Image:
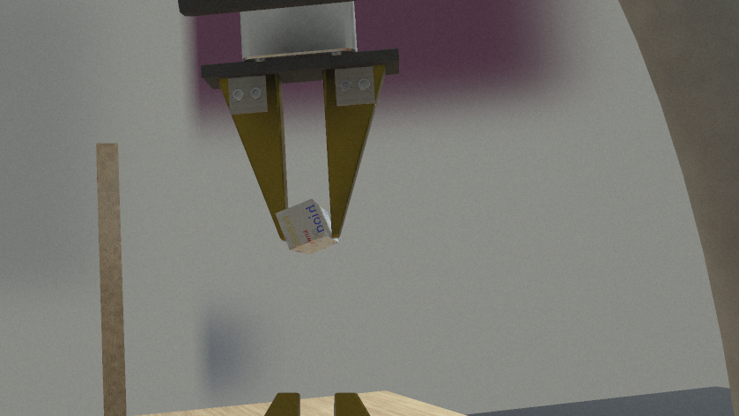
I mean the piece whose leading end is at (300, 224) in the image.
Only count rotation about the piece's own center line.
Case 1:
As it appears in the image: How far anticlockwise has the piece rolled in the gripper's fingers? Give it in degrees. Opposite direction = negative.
18
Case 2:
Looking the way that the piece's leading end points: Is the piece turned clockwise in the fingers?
Yes
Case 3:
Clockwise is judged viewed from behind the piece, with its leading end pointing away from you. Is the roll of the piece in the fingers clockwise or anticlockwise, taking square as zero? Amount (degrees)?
18° clockwise
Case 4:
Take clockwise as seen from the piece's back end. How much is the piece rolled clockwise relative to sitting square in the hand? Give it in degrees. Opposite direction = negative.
18
